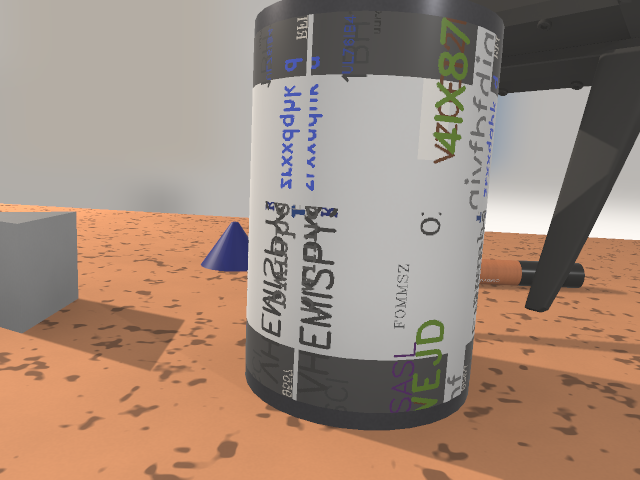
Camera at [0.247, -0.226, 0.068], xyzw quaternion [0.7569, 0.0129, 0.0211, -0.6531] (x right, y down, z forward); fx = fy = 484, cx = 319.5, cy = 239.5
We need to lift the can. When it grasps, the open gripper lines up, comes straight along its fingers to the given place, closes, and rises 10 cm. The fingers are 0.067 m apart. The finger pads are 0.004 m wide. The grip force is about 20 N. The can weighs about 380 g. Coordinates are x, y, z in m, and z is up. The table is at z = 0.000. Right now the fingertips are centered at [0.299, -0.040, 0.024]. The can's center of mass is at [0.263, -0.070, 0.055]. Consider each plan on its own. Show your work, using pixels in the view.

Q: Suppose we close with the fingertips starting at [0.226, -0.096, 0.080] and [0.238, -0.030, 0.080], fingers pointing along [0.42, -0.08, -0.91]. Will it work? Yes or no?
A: Open fingertips: [238, 118] and [295, 136]
Their height above the table: 0.080 m
Way in: clear.
The fingers overlap it by 0.015 m from their tips.
They meet a corner or a slope.
That's too steep for friction to hold.
Answer: No

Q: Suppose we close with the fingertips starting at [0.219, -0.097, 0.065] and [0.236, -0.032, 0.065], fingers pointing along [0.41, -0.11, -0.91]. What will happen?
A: Open fingertips: [209, 175] and [289, 175]
Their height above the table: 0.065 m
Way in: clear.
The fingers overlap it by 0.006 m from their tips.
They only catch its edge, so the first finger pushes it aside.
Answer: A finger catches its edge, and pushes it aside.
